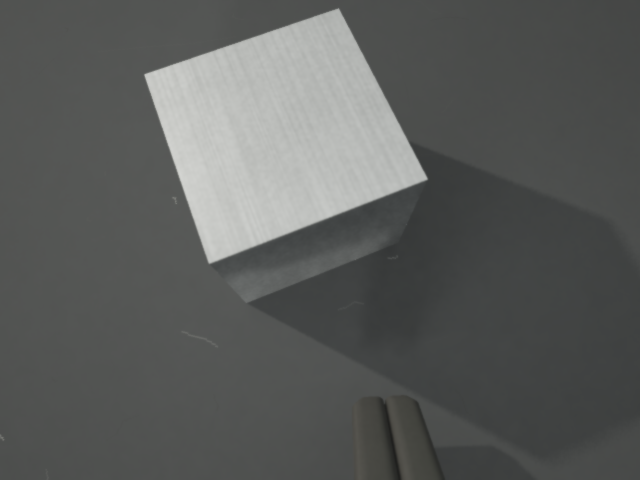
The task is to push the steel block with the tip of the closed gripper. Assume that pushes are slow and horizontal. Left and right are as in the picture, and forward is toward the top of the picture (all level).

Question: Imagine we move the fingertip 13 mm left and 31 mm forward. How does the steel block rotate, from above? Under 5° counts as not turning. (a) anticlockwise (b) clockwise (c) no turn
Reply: c

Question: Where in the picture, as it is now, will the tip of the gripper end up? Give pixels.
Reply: (315, 245)

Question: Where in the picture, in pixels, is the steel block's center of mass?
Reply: (288, 169)
